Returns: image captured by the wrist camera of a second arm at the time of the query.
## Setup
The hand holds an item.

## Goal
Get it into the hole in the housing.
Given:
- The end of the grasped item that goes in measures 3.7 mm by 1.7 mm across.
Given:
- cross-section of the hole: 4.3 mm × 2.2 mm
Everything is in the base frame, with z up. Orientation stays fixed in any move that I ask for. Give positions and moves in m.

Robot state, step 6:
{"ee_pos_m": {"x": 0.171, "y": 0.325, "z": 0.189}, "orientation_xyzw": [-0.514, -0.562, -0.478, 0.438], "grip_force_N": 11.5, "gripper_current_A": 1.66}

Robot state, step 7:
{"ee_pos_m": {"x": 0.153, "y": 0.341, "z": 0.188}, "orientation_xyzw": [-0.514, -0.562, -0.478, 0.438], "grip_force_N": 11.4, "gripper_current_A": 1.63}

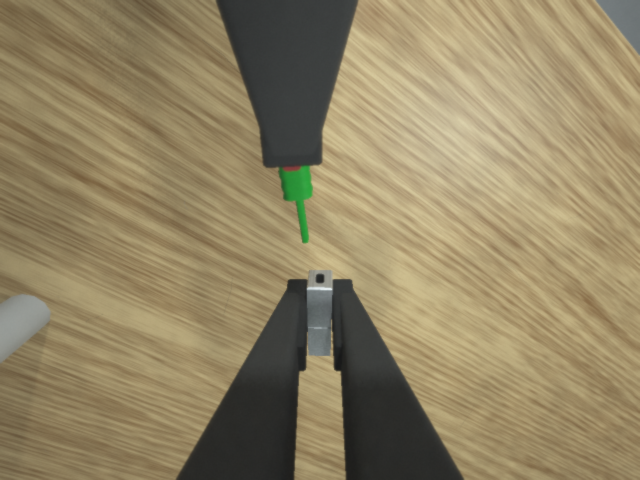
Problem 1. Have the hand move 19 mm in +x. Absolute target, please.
{"x": 0.172, "y": 0.341, "z": 0.188}
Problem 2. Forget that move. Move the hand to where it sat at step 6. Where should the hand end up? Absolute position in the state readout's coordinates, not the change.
{"x": 0.171, "y": 0.325, "z": 0.189}
